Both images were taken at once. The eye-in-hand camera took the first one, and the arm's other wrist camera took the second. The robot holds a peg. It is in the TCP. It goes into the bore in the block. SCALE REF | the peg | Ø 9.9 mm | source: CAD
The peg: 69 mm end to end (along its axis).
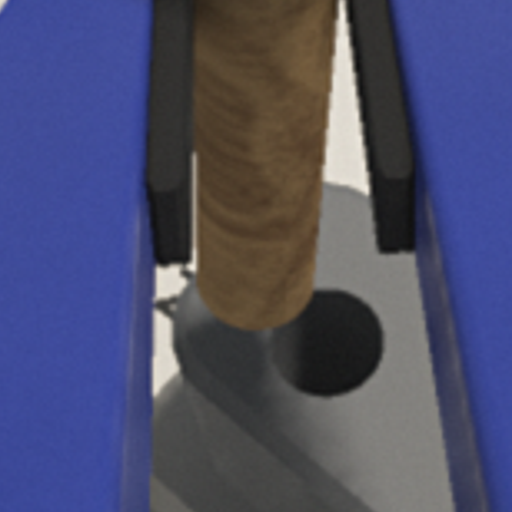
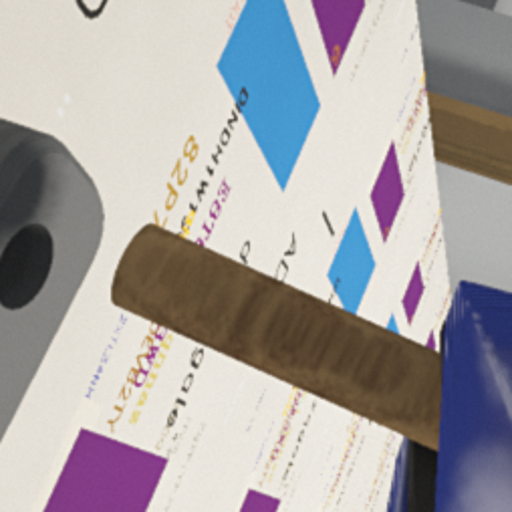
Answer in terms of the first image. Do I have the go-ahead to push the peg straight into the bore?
Not yet. Tilt the peg's back end 7.9° left and 2.8° towards the camera, pivoting on its leading end. Shift the peg 5 mm right and 1 mm towards the camera. Then slide it straight in.
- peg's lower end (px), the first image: [254, 276]
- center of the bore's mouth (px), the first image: [326, 341]
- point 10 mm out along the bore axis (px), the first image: [318, 291]
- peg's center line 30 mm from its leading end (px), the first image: [263, 49]
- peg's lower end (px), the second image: [135, 264]
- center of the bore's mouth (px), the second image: [25, 266]
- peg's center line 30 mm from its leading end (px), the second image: [386, 377]
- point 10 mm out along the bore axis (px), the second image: [104, 295]
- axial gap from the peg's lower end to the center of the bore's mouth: 13 mm
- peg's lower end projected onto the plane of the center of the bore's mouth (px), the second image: [27, 226]
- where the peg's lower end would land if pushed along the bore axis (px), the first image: [270, 344]

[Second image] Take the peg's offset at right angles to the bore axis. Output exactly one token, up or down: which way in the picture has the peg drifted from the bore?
up

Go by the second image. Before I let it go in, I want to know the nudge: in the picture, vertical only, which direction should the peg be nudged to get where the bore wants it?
Down

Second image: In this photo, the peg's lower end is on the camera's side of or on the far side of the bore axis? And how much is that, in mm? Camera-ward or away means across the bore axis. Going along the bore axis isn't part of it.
camera's side, 2 mm

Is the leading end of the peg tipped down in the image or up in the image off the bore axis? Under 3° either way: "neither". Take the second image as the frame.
up

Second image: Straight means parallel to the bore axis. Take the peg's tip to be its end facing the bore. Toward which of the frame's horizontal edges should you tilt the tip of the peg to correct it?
Toward the bottom edge
